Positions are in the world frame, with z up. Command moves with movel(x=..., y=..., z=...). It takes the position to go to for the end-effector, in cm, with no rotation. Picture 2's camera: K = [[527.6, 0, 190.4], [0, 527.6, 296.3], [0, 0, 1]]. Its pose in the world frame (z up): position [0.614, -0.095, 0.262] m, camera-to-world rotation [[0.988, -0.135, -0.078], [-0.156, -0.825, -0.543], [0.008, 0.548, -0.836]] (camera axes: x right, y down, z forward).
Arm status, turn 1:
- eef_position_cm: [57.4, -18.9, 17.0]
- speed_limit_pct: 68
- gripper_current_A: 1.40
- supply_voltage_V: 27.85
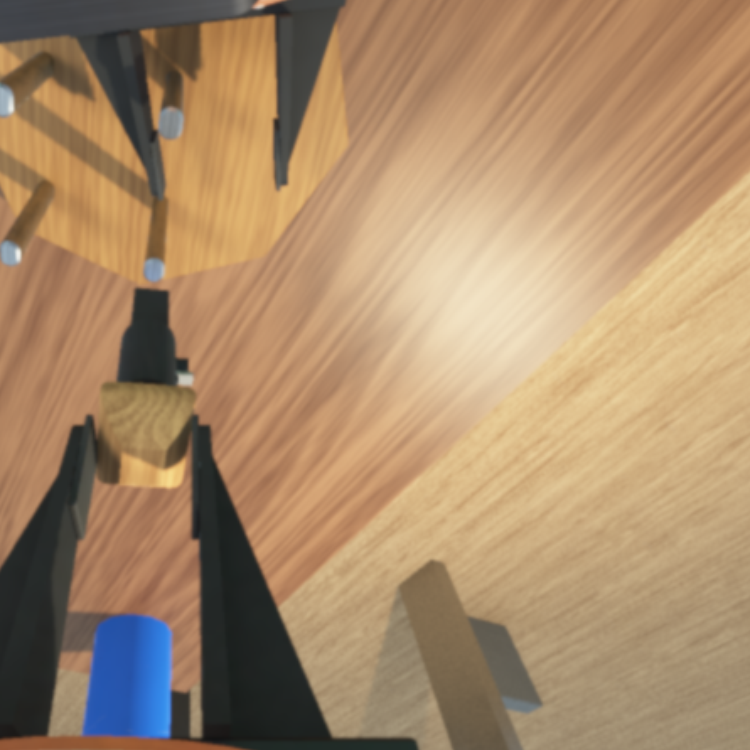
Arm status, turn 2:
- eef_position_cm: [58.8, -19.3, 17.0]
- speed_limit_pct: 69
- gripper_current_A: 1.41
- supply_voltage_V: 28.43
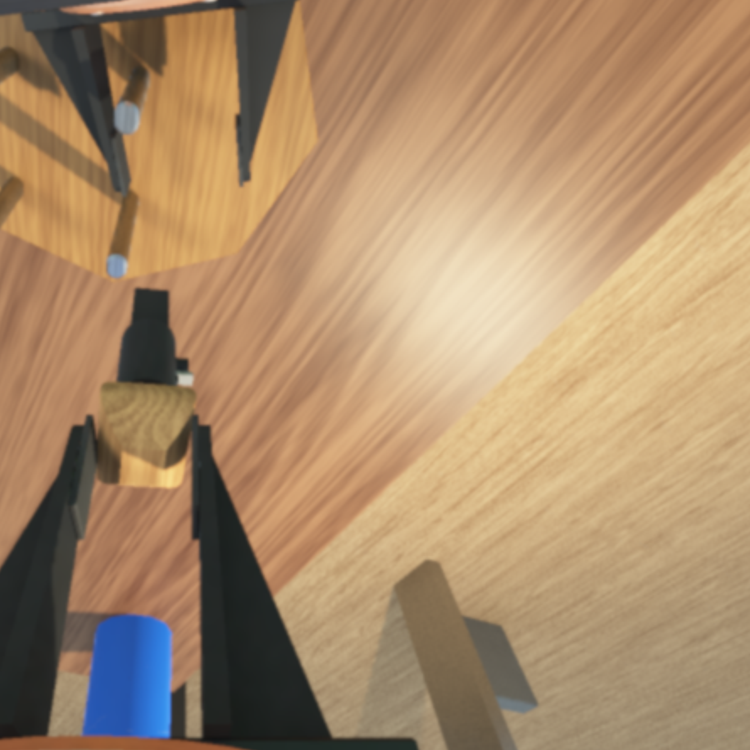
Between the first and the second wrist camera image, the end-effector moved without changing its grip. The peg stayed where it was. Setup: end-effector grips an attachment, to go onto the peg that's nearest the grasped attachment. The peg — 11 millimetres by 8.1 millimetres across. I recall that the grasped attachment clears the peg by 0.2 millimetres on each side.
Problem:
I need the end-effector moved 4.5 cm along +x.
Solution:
movel(x=63.3, y=-19.3, z=17.0)
